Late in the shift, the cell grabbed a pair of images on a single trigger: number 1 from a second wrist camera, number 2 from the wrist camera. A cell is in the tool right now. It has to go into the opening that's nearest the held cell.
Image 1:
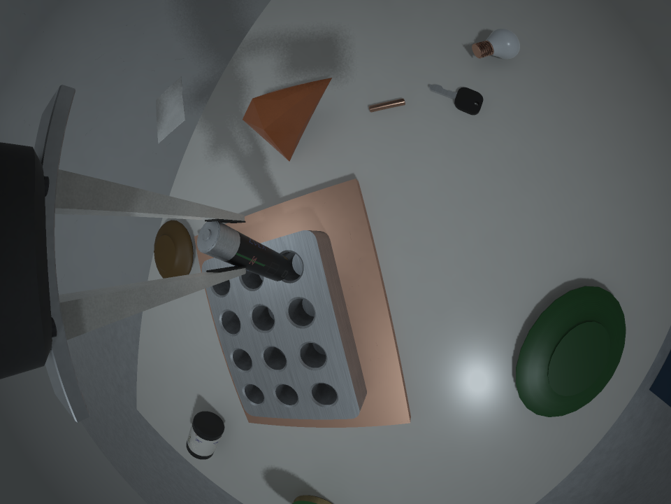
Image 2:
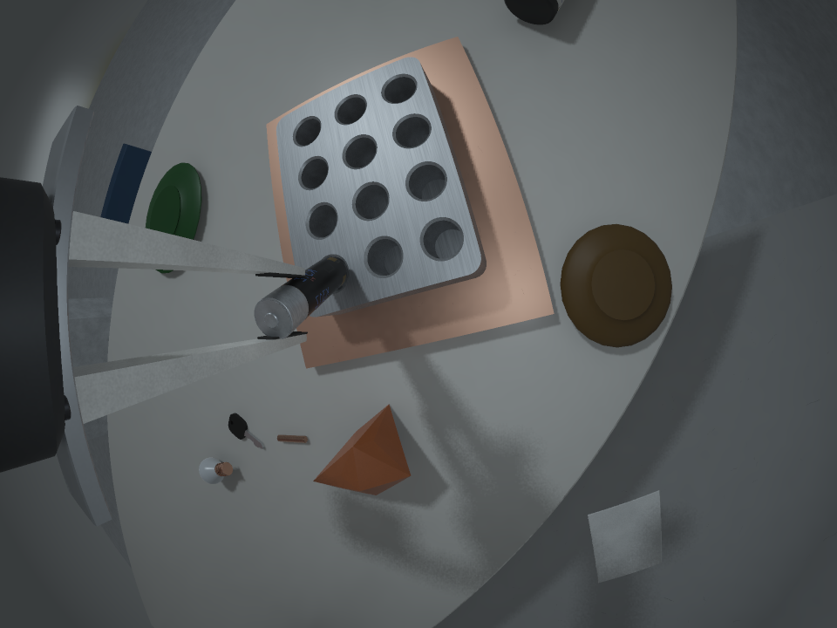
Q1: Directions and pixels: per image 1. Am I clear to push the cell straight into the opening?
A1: Not yet. Swing the cell's rear end 22° toward the bottom of the picture and 3° toward the viewer, pivoting on its tip. Shift the cell 4.0 mm toward the viewer. Then push it straight in.
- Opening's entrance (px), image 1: (288, 266)
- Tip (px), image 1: (279, 268)
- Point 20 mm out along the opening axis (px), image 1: (274, 269)
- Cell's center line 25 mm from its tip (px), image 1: (256, 258)
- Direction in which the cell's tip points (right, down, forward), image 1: [0.40, 0.30, 0.87]
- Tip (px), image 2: (331, 272)
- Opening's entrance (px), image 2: (331, 274)
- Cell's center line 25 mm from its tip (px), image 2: (313, 286)
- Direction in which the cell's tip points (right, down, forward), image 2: [0.14, -0.39, 0.91]
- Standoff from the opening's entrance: 6.3 mm
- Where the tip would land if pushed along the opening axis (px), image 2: (337, 272)
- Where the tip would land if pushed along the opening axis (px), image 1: (283, 267)
